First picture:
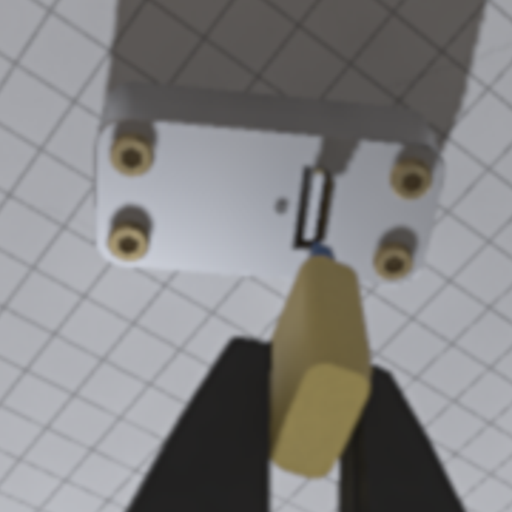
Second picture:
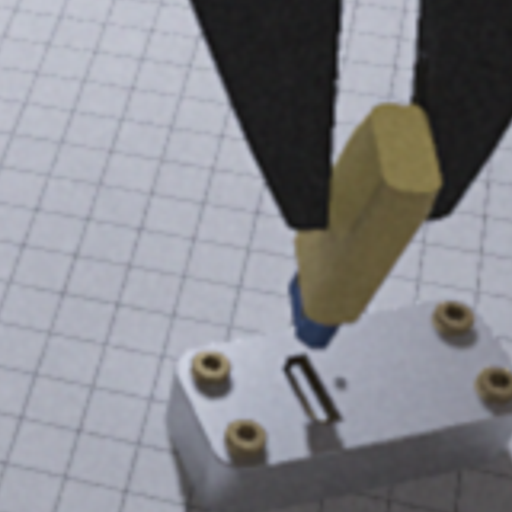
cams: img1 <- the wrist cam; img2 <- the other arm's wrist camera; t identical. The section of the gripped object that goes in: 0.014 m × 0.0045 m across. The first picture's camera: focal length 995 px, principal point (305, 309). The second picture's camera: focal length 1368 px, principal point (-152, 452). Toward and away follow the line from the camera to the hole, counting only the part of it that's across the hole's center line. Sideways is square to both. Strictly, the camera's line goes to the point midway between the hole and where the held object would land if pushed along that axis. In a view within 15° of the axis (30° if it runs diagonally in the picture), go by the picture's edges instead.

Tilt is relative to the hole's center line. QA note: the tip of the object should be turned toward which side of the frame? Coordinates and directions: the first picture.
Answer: Left
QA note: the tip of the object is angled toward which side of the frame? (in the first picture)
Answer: Right
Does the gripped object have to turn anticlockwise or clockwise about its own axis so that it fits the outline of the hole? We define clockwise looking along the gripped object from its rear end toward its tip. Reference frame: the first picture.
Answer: Anticlockwise
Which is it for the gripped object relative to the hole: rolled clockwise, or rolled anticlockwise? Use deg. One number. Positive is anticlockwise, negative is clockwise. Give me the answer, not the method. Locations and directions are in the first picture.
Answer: -14
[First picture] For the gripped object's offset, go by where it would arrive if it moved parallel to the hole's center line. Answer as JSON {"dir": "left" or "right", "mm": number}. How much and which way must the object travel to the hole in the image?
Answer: {"dir": "right", "mm": 2.1}
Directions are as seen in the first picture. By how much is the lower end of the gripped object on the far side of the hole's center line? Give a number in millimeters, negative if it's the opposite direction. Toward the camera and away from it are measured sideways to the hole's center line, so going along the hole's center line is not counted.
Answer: 7.1
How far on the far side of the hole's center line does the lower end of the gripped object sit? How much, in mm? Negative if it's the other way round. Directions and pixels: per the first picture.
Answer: 7.1
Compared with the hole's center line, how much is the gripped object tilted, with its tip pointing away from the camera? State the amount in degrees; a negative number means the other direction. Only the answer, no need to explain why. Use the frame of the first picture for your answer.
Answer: 10
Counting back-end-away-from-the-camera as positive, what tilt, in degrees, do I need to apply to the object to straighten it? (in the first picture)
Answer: 10 degrees
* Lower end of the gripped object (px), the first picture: (311, 286)
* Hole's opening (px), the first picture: (314, 210)
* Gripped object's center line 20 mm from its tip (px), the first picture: (314, 347)
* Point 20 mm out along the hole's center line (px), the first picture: (325, 281)
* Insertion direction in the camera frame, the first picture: [-0.07, -0.58, 0.81]
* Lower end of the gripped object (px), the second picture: (304, 313)
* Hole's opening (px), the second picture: (309, 389)
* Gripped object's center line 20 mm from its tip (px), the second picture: (352, 234)
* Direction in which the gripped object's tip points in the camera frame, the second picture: [-0.05, 0.48, 0.88]
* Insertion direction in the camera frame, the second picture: [0.06, 0.60, 0.80]
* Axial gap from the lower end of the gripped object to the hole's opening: 10.1 mm
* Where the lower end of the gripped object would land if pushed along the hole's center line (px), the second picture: (292, 355)
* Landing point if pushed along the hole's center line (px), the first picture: (306, 250)
